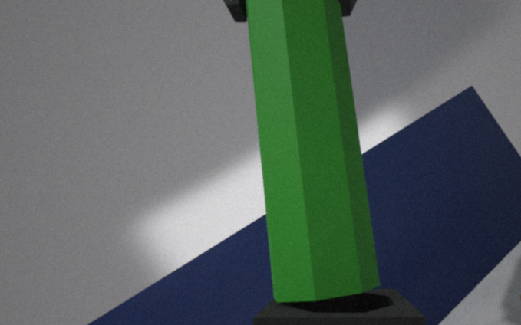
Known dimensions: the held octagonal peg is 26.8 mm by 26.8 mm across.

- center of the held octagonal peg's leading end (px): [326, 291]
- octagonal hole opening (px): [339, 300]
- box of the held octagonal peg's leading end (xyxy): [274, 283, 377, 302]
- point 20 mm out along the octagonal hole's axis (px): [338, 223]
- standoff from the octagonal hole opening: 1.9 mm
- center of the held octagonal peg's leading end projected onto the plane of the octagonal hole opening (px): [326, 298]
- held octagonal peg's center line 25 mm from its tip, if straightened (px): [325, 199]
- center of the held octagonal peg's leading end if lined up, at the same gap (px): [339, 292]
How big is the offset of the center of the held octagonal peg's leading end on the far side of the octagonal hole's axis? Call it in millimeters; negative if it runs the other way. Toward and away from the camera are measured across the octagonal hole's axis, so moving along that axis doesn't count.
+2.1
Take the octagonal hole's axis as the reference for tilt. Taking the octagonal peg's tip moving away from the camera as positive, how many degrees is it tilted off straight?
-3°
